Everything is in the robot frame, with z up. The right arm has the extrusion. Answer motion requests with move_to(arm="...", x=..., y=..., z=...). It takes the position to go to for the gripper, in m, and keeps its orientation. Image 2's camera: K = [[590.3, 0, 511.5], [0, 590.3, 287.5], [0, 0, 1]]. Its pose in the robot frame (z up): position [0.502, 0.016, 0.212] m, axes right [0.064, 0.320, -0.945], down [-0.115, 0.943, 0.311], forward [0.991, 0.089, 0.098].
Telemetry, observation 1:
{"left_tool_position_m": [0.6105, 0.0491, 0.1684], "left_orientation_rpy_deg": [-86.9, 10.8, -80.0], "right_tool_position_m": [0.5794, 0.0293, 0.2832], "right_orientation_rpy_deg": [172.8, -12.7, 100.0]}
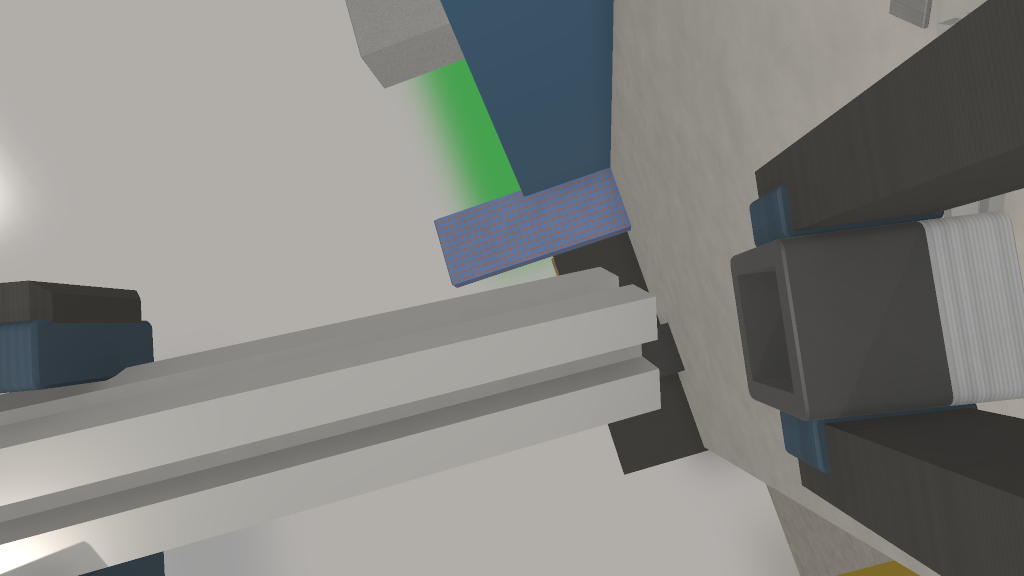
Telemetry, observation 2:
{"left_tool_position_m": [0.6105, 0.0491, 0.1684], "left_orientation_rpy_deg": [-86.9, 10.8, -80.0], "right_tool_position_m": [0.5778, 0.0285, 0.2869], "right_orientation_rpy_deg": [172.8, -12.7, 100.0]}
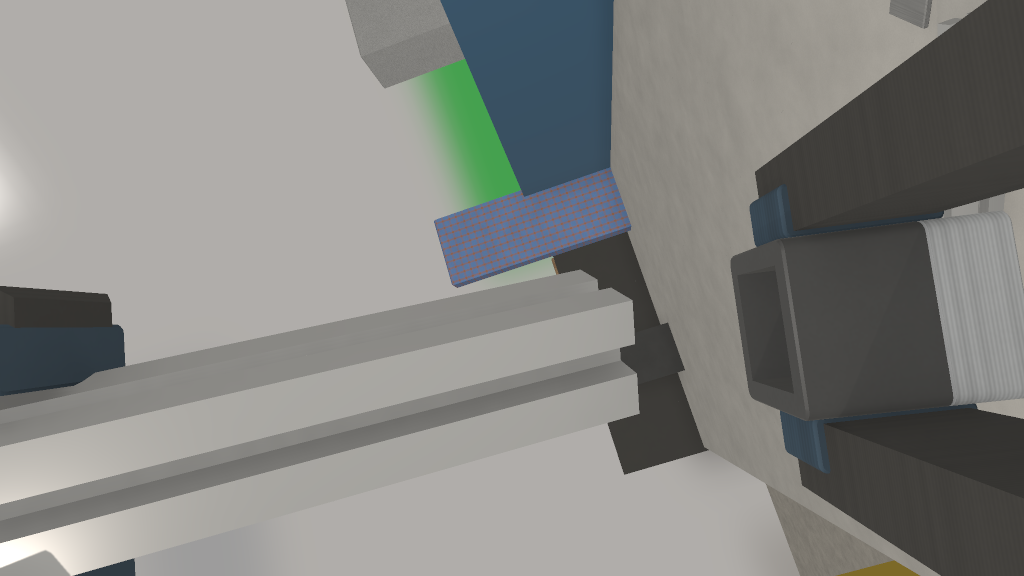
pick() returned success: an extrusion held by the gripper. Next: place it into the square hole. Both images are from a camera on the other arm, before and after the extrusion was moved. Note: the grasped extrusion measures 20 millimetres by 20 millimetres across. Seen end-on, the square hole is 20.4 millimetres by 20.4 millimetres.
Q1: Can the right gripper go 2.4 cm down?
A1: move_to(arm="right", x=0.5778, y=0.0285, z=0.2629)

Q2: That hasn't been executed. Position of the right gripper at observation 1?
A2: [0.5794, 0.0293, 0.2832]
